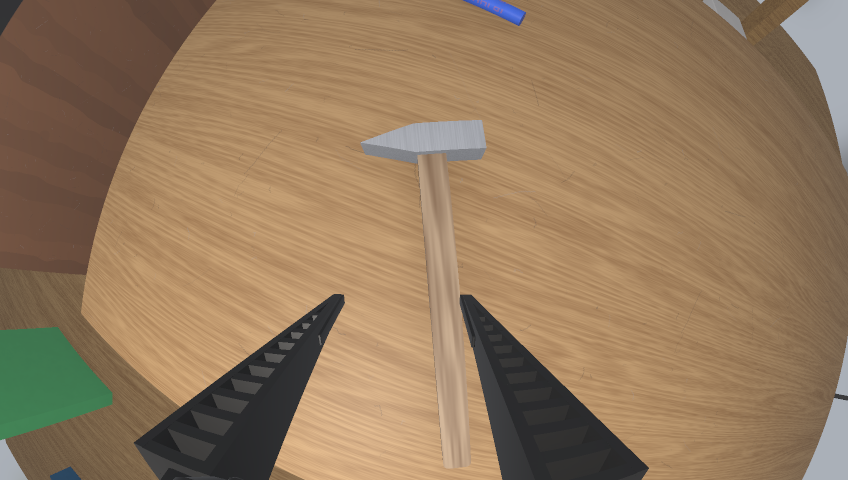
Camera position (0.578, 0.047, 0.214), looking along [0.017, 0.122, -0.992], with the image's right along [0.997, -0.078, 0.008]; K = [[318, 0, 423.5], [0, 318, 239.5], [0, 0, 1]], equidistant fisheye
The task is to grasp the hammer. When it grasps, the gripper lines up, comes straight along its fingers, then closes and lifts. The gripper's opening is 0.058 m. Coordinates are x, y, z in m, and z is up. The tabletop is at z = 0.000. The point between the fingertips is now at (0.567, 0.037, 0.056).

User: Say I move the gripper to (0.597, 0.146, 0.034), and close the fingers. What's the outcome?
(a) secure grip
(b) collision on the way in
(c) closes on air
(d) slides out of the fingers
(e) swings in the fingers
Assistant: c

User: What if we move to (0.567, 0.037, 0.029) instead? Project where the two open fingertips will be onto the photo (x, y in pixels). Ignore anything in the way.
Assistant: (355, 296) and (454, 297)

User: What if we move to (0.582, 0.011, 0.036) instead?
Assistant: (381, 341) and (484, 340)

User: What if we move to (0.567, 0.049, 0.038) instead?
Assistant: (350, 276) and (454, 276)

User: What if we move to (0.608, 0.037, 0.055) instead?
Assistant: (425, 293) and (536, 290)

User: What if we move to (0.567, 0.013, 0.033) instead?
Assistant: (357, 337) and (457, 338)

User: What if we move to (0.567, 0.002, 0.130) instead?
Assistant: (299, 427) and (497, 431)
